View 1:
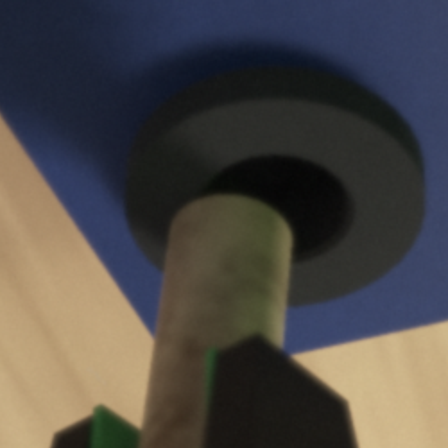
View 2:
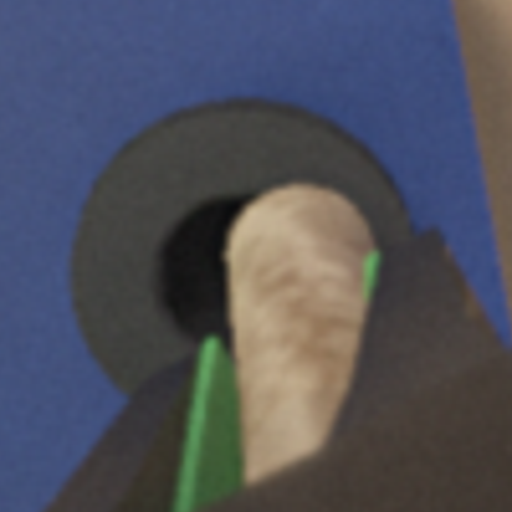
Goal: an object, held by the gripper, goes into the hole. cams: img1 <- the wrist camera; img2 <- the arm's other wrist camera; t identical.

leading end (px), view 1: [230, 238]
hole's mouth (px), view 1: [274, 212]
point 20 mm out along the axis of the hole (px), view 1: [273, 406]
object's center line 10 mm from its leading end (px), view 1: [220, 329]
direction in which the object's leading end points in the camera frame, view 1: [0.09, -0.82, 0.56]
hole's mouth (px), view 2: [244, 279]
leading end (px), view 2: [301, 255]
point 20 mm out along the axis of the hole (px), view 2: [235, 392]
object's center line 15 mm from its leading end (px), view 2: [316, 338]
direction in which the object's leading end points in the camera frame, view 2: [-0.09, -0.28, 0.96]
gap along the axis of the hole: 0.5 mm
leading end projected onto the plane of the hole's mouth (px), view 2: [300, 252]
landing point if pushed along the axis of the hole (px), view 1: [230, 233]

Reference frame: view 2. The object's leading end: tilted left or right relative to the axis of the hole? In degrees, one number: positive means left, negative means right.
+4

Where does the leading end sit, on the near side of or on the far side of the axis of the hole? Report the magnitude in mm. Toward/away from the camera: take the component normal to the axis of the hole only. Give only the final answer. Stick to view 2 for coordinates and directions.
2.2 mm to the near side

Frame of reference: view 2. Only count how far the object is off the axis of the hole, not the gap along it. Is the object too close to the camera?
Yes.

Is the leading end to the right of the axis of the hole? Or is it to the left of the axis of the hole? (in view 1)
left
